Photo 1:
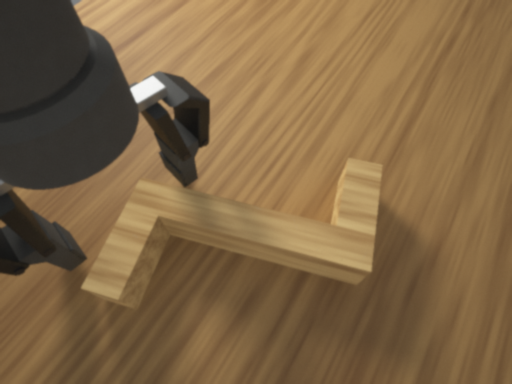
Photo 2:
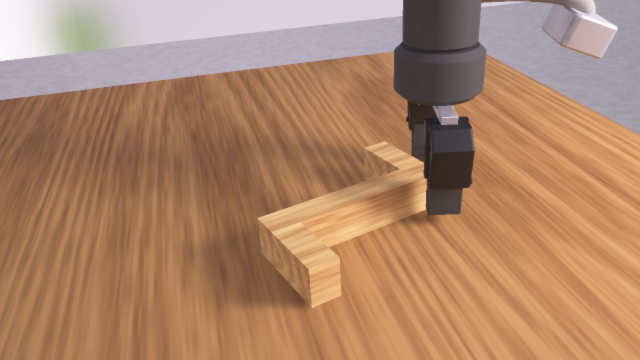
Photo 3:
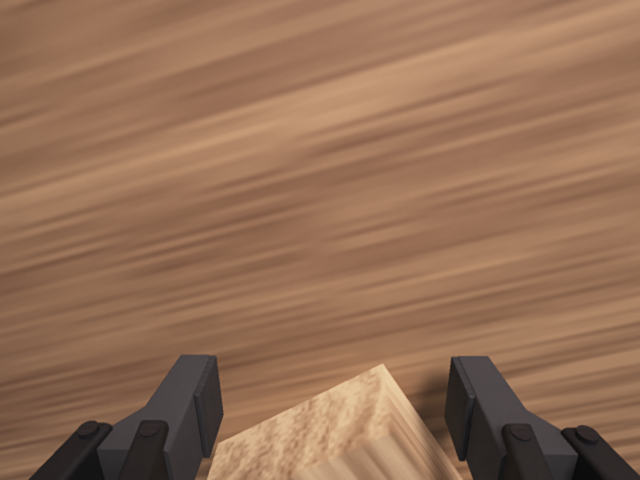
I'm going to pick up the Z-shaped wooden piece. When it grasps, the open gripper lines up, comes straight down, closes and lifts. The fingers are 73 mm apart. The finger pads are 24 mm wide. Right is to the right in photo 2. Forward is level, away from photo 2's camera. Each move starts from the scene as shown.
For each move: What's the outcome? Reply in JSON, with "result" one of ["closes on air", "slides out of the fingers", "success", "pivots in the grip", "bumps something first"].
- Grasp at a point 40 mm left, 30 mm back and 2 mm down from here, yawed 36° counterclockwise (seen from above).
{"result": "success"}
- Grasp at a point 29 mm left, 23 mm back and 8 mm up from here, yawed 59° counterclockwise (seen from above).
{"result": "success"}
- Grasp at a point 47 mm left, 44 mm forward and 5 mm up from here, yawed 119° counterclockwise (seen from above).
{"result": "success"}
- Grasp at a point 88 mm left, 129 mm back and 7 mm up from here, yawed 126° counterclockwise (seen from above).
{"result": "success"}
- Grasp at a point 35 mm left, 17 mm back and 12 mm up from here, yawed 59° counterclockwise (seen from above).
{"result": "success"}
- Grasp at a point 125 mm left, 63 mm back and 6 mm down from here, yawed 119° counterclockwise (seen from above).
{"result": "bumps something first"}
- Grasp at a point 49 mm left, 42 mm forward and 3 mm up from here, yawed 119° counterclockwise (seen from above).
{"result": "success"}
